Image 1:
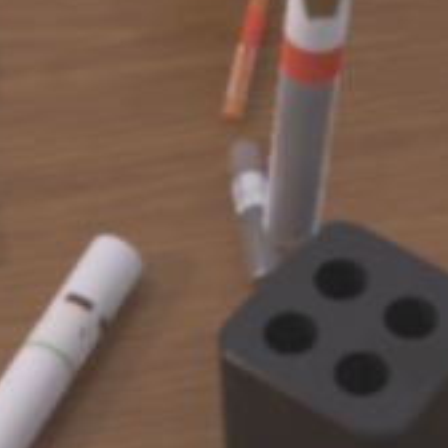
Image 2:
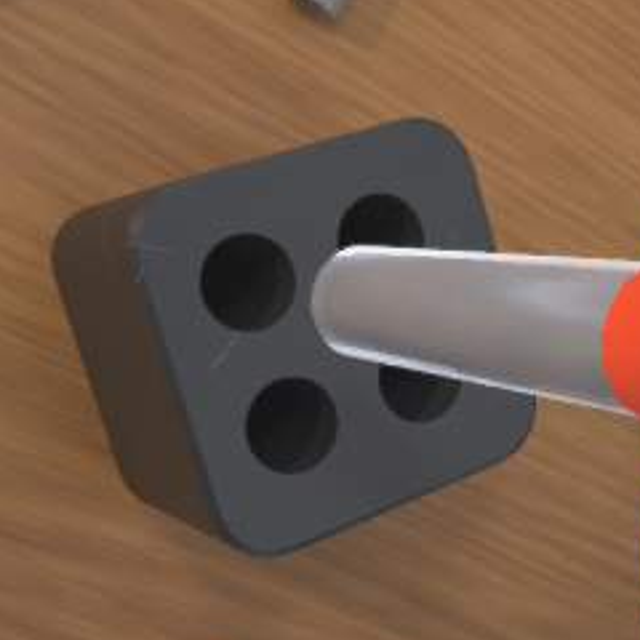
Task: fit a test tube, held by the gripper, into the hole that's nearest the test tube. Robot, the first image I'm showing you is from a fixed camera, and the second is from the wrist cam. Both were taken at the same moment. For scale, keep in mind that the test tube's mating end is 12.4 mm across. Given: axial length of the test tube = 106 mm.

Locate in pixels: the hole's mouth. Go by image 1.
(290, 333)

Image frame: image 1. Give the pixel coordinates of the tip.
(290, 228)

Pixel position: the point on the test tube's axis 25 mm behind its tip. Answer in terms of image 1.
(299, 153)

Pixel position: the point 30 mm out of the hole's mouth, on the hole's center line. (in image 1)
(289, 252)

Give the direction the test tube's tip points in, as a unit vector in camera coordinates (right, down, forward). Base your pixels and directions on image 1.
[-0.12, 0.66, 0.74]

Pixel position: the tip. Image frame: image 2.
(357, 301)

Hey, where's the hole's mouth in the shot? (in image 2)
(248, 282)

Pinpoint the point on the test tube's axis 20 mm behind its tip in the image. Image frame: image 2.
(451, 313)

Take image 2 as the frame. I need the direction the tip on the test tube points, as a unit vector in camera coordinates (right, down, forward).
[-0.56, -0.07, 0.83]

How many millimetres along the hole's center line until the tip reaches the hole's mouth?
42.1 mm

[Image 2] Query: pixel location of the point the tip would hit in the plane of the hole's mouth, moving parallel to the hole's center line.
(238, 301)

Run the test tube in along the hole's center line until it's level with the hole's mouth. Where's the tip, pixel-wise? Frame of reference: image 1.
(292, 343)

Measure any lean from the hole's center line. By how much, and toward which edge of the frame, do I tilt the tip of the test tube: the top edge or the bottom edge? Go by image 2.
4° toward the bottom edge

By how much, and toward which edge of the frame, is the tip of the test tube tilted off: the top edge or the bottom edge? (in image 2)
4° toward the top edge

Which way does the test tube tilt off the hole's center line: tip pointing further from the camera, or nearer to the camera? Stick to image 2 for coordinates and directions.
nearer

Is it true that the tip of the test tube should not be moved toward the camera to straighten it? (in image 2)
Yes

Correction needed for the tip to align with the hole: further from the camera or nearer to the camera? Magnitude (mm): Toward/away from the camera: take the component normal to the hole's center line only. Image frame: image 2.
1.6 mm further

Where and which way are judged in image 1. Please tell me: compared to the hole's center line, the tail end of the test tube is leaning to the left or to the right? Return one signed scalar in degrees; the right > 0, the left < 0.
6

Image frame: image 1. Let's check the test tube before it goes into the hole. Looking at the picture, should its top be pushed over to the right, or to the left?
Left
